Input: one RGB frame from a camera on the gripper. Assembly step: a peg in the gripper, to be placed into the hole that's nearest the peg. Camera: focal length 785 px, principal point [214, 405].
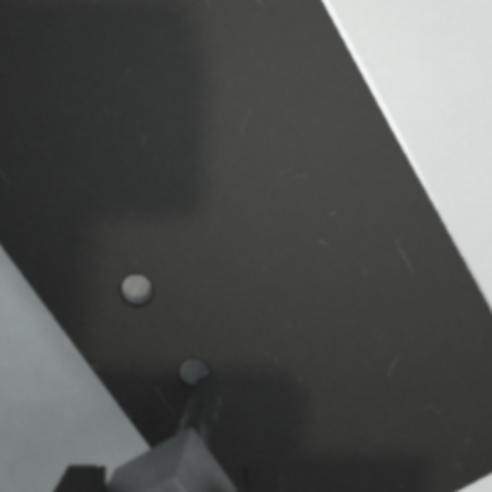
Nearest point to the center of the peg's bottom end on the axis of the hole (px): [192, 386]
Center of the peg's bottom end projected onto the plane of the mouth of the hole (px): [210, 374]
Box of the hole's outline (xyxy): [179, 359, 208, 387]
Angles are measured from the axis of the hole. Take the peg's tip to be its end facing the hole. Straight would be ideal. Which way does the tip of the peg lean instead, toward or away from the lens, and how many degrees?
Toward the lens, 5°
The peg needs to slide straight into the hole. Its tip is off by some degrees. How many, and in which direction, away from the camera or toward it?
5 degrees, toward the camera.
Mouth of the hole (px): [194, 373]
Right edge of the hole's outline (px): [208, 375]
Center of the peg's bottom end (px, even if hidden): [209, 387]
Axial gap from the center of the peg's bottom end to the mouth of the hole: 9.5 mm
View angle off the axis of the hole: 19°
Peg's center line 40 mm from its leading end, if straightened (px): [203, 460]
